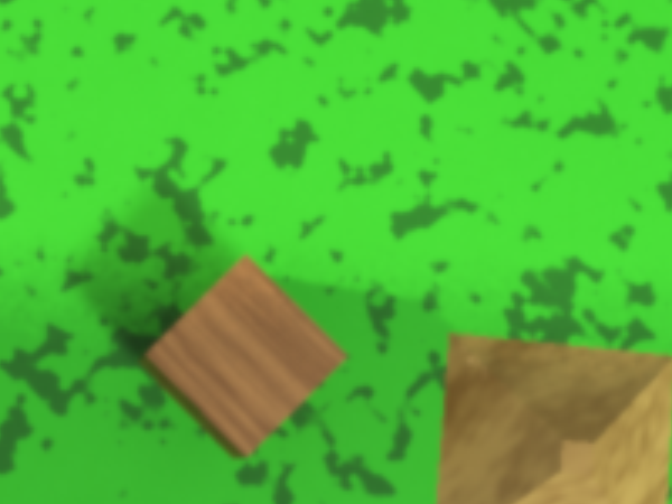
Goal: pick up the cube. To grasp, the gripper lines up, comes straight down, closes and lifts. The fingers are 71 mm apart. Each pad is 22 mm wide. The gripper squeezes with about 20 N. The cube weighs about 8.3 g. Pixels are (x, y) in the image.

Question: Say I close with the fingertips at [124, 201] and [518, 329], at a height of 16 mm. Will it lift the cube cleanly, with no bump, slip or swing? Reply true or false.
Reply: false
